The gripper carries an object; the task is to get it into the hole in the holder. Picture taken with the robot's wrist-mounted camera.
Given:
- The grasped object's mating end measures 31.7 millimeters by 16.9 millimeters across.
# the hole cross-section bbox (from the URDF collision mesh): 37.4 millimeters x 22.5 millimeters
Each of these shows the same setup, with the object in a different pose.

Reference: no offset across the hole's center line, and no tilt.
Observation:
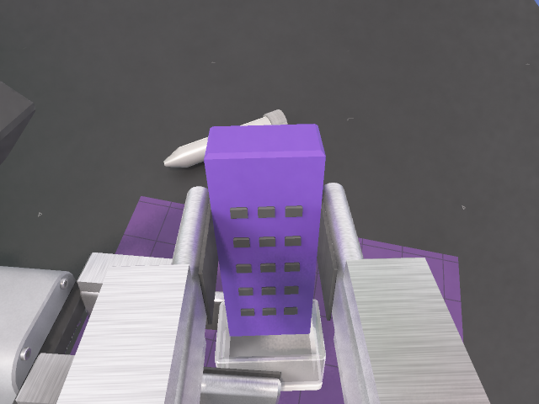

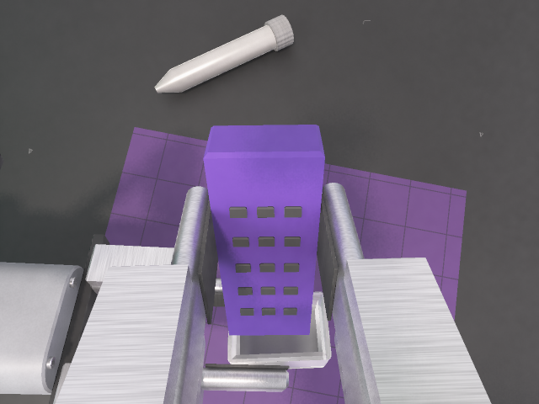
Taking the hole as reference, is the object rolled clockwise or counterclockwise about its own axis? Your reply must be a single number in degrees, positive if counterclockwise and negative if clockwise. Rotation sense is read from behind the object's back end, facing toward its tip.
-1.6
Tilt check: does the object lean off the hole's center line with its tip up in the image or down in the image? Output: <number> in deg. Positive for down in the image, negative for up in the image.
20.8
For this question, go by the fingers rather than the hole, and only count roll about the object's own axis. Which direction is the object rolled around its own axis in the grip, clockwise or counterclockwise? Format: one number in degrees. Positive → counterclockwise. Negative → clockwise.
-1.6
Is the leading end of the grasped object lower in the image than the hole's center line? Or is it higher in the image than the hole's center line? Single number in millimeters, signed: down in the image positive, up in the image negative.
0.1
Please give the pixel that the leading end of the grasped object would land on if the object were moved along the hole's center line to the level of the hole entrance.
(270, 326)

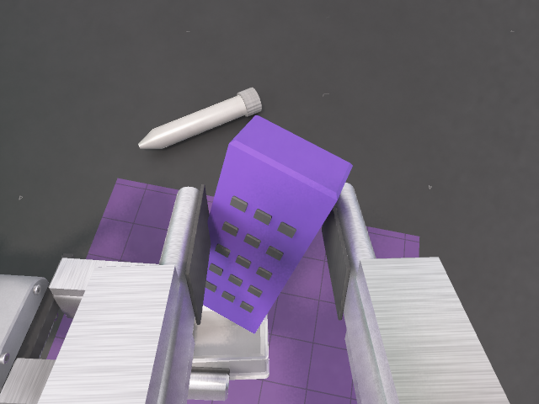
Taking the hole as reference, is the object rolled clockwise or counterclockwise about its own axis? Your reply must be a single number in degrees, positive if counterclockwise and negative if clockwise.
-25.4
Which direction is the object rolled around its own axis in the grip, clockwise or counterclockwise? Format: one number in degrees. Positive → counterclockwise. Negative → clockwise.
-25.2
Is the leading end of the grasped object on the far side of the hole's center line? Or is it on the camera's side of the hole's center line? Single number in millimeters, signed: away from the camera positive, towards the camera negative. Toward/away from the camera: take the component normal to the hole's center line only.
-1.9
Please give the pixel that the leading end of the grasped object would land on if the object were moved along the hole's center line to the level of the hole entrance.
(235, 330)

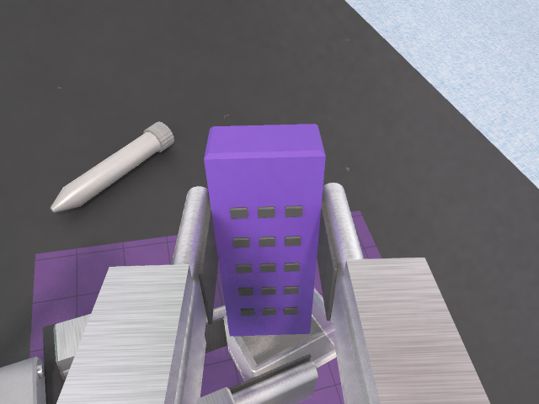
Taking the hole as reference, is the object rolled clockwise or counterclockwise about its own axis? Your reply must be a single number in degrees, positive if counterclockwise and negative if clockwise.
-27.6
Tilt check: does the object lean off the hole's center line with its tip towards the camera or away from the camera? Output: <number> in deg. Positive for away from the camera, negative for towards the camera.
0.0
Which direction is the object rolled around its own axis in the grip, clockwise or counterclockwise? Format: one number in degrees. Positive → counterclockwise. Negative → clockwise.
0.0
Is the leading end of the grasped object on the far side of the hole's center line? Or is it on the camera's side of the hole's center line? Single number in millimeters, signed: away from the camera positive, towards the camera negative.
-4.4
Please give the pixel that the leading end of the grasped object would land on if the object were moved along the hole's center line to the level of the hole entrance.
(269, 329)

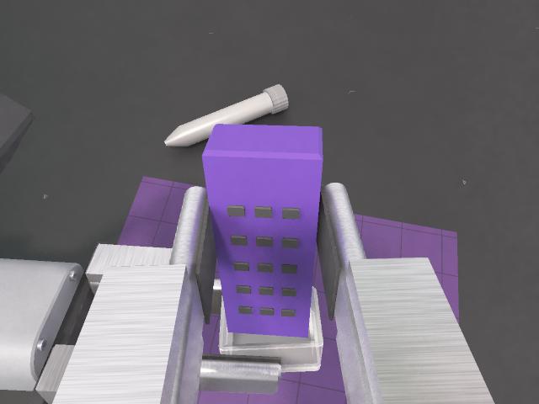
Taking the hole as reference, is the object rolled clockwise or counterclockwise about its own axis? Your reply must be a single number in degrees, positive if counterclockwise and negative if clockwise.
-6.4
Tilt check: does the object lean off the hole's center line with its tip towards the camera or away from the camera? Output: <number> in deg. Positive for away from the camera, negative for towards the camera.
-5.5
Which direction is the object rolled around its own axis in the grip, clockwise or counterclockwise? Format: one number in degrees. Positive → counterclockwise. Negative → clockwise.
-6.4
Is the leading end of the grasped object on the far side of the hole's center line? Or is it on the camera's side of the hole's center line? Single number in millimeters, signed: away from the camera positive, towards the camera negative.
-7.3
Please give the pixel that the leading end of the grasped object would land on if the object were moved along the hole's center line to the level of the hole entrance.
(270, 331)

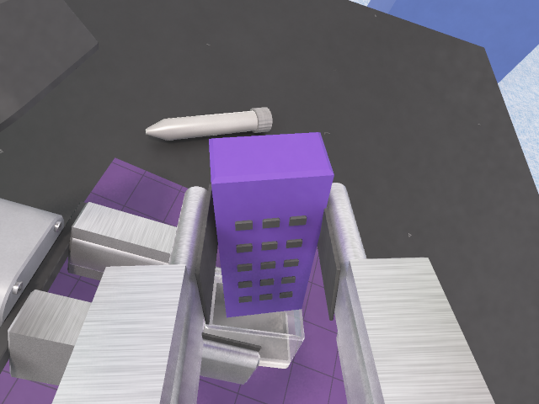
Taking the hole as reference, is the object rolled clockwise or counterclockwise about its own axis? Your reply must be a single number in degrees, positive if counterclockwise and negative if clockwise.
8.0
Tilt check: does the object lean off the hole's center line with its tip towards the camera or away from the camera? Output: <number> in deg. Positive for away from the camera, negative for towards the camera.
14.8
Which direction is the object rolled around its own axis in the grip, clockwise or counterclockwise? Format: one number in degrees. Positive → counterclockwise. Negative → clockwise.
6.1
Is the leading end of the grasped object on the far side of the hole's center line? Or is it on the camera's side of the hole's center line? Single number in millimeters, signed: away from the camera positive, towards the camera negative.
-2.4
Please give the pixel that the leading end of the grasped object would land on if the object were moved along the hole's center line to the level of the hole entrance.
(256, 310)

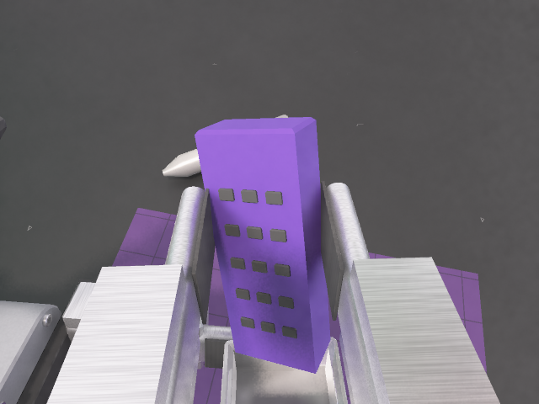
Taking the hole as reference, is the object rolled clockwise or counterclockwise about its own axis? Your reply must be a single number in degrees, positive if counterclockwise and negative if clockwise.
-25.5
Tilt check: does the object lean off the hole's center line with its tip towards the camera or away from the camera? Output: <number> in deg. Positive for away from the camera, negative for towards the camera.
-16.8
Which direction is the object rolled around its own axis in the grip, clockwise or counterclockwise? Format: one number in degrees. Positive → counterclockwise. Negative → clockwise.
-26.3
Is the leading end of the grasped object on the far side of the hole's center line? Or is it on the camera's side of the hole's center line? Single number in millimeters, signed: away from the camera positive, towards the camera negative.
7.1
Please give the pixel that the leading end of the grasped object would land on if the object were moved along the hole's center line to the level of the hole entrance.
(283, 356)

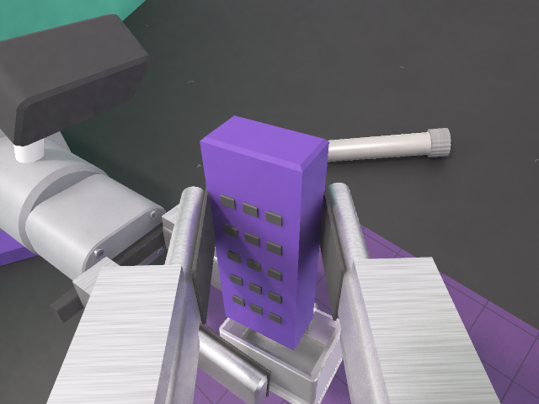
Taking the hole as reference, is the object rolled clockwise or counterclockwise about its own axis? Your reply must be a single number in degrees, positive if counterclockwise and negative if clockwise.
2.0
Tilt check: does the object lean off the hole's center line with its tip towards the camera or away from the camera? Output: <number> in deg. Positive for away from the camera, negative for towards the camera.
2.0
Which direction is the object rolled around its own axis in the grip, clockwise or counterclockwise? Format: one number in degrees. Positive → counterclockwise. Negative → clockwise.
-31.2
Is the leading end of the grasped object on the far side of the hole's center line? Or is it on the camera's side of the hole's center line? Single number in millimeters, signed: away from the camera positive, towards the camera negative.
3.5
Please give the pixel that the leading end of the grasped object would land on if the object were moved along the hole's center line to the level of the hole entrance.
(269, 319)
